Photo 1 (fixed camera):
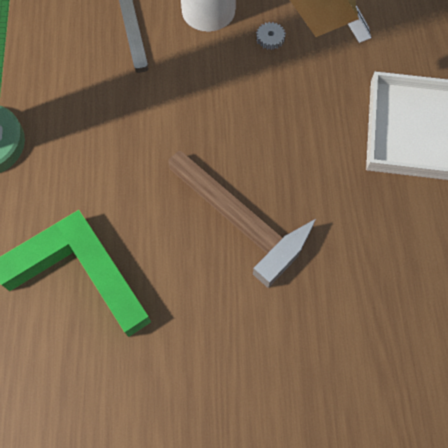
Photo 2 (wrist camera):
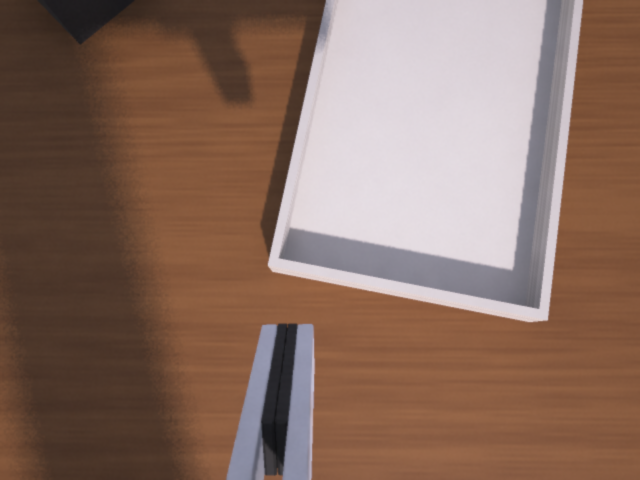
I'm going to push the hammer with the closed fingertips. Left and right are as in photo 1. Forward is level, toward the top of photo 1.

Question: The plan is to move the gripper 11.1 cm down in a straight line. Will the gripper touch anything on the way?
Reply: Yes
